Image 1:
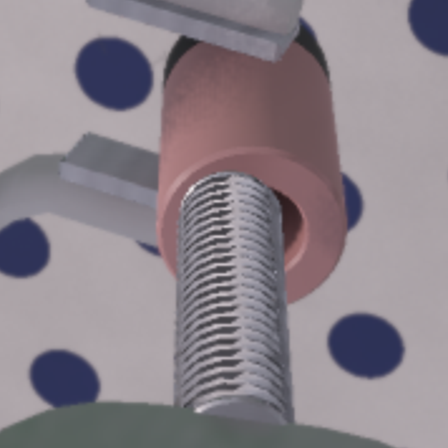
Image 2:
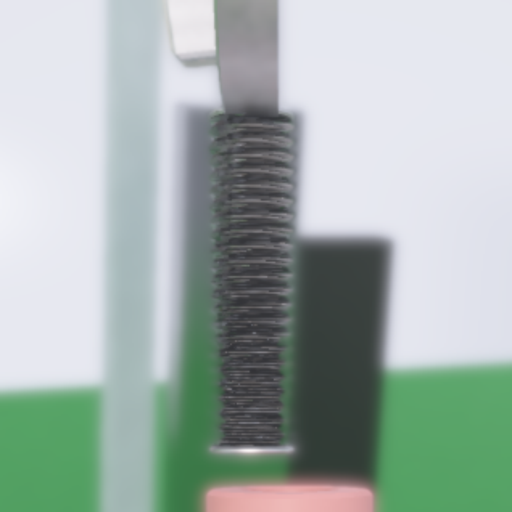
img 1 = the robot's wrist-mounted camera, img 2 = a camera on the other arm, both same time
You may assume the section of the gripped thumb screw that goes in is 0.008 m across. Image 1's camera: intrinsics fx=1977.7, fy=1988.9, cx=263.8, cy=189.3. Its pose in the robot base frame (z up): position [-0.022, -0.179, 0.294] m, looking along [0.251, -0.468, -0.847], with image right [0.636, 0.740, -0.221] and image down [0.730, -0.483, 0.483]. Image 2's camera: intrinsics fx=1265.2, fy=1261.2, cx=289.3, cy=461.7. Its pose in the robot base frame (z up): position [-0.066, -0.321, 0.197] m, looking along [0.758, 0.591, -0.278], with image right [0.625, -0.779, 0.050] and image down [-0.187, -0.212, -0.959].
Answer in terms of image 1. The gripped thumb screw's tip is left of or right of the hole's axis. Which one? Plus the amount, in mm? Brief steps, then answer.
Tip at (229, 213), hole at (252, 233)
Gap along the axis ≈ 3.3 mm
Pushed straight in, it lands at (229, 192)
Its miss has a component of 21.5 px left
Scale that way ≈ 12.75 px/mm
Offset = 21.5 / 12.75 = 1.7 mm
=> 1.7 mm left
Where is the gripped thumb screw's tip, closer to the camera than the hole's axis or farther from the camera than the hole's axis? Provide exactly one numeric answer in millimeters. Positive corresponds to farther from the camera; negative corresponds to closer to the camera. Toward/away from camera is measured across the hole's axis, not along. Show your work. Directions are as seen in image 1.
Image 1: tip at (229, 213), hole at (252, 233)
Image 2: tip at (251, 453), hole at (289, 488)
Let g be the gap along the axis, d the offset away from image 1's camera, and s the offset to the right in image 1
s ≈ -1.7 mm
In image 1 it looks -1.6 mm out along the axis: 0.51 g + 0.86 d + 0.01 s = -1.6
In image 2 it looks 3.1 mm out along the axis: 1.0 g + 0.01 d + 0.06 s = 3.1
Solving: g = 3.2 mm, d = -3.8 mm
=> -3.8
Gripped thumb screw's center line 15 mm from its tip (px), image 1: (231, 322)
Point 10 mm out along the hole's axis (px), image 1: (254, 302)
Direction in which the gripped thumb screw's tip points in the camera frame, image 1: [-0.02, -0.49, 0.87]
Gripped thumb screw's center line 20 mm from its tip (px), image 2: (251, 224)
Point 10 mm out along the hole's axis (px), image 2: (289, 377)
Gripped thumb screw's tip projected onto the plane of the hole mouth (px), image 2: (251, 490)
